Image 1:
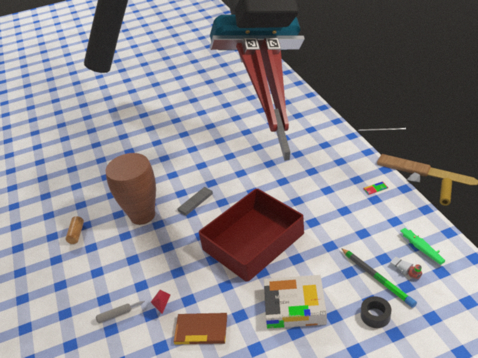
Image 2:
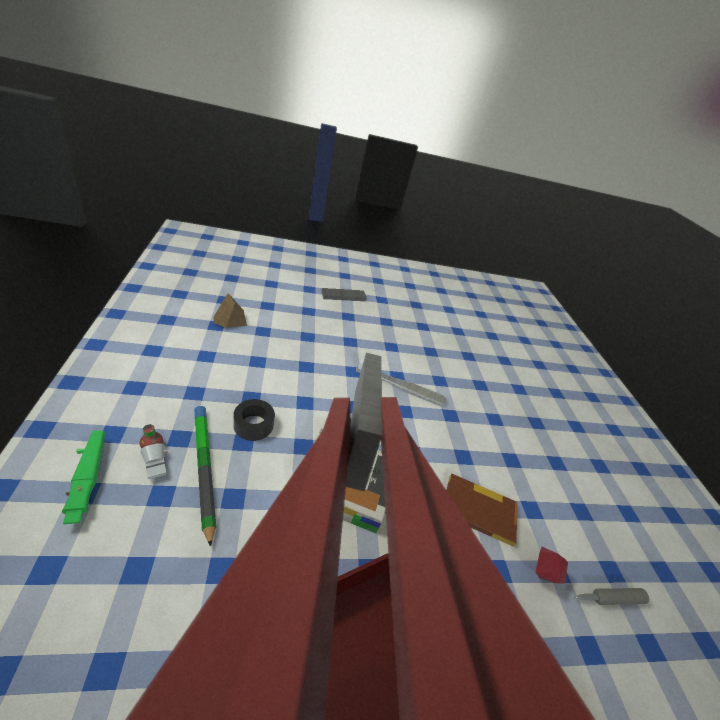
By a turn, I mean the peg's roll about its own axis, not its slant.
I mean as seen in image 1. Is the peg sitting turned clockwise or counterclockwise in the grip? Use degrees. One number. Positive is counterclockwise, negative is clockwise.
15

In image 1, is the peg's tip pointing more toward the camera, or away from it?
toward

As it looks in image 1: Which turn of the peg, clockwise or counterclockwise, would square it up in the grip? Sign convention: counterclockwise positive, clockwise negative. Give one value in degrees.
-15
